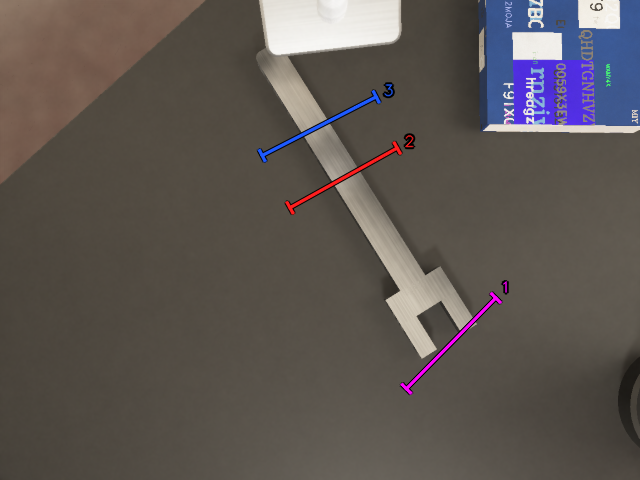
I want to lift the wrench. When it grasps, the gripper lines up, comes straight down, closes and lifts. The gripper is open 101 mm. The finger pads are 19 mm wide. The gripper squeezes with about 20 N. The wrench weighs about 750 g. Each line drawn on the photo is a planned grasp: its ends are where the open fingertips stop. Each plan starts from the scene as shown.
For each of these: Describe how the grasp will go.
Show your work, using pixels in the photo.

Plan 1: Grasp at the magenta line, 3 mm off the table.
Open fingertips: [406, 388] and [495, 297]
Way in: clear.
The fingers overlap it by 11 mm from their tips.
Width at the pads: 51 mm
Once gripped, the pads press on it about 10° from head-on.
Weight: about 750 g
Center of mass: [363, 206], 122 mm horizontally from the middle of where it's gripped
That's more twist than the pads can resist.
Answer: It swings in the fingers, since they grip too far from its center of mass.

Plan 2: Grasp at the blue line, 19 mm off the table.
Open fingertips: [262, 155] and [376, 96]
Way in: clear.
Between the pads: nothing. They close 6 mm short of it.
Answer: The fingers miss it, and close on air.
